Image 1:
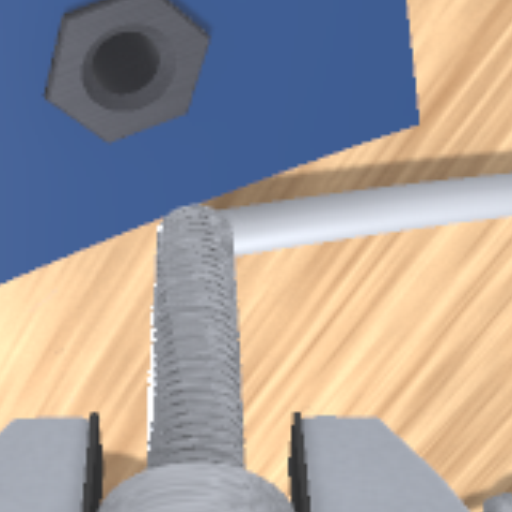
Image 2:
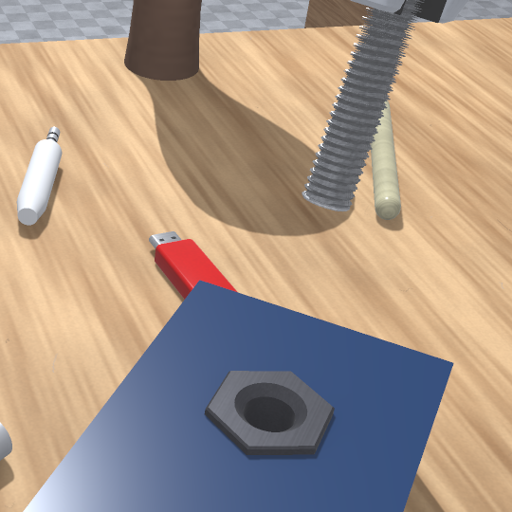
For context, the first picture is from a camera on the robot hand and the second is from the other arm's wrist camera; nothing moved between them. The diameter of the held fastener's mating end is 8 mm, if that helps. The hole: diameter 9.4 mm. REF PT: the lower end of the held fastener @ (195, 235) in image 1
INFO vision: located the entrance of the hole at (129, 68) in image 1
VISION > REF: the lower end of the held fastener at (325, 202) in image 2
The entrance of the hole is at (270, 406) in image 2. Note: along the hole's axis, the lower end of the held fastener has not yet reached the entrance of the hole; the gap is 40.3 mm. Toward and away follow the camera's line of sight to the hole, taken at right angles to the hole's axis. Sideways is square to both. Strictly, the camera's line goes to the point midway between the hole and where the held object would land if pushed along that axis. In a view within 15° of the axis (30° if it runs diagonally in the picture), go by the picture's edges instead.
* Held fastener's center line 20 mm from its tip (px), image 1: (195, 368)
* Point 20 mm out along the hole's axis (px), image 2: (290, 317)
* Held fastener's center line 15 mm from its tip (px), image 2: (358, 108)
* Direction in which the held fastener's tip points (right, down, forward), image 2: [-0.26, 0.88, 0.40]
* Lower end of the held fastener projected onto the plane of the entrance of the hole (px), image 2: (282, 396)
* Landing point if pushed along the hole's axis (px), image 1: (101, 73)
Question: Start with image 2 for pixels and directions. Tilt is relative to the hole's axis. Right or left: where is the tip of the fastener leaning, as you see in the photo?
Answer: left
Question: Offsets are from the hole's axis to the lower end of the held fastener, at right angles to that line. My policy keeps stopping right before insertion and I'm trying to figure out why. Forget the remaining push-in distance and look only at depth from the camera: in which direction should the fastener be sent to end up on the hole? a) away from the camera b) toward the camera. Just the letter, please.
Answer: b
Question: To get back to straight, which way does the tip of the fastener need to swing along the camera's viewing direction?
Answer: Away from the camera
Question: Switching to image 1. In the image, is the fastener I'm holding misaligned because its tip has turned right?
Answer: Yes
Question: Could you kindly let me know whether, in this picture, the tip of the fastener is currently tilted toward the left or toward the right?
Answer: The tip is tilted toward the right.
